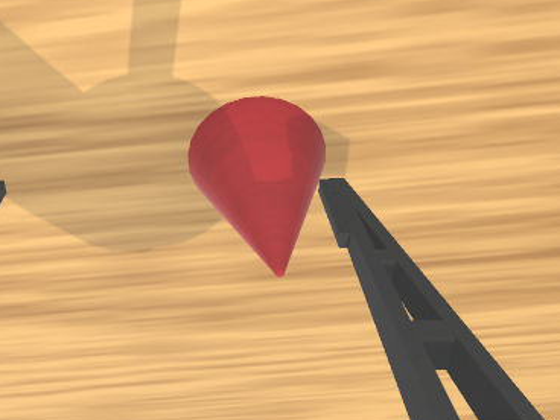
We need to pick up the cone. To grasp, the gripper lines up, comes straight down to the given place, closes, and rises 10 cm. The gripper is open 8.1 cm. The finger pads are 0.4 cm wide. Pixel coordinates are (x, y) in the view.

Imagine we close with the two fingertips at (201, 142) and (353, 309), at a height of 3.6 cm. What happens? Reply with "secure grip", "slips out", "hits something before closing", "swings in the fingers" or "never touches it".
secure grip
